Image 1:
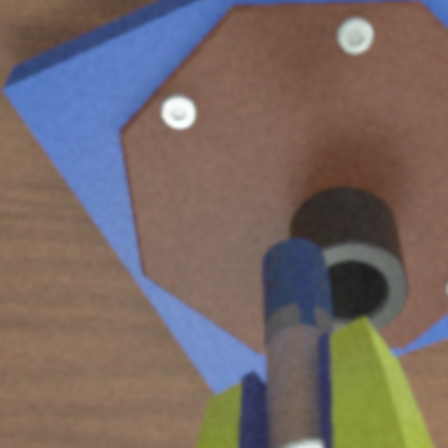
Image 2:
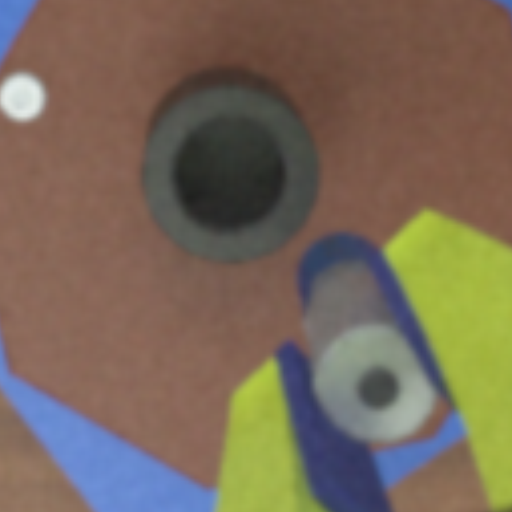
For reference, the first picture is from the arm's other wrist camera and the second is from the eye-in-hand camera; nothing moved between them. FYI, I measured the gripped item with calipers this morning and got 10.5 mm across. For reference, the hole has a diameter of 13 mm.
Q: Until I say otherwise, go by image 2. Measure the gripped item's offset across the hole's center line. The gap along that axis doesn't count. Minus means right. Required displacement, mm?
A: 12.4 mm
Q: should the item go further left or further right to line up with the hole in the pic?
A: further left
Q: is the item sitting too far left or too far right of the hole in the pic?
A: too far right
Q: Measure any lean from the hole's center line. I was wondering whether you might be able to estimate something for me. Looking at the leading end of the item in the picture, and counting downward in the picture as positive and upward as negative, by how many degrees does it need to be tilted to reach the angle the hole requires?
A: -2°
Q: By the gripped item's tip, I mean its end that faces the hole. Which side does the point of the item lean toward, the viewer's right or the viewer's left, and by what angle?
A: The viewer's right, 2°
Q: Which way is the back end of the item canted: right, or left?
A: It's canted left.
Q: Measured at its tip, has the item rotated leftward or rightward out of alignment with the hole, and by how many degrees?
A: Rightward, 2°
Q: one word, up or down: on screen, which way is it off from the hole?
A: down
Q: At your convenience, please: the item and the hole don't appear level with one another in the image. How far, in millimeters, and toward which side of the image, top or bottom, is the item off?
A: Toward the bottom, 9.9 mm
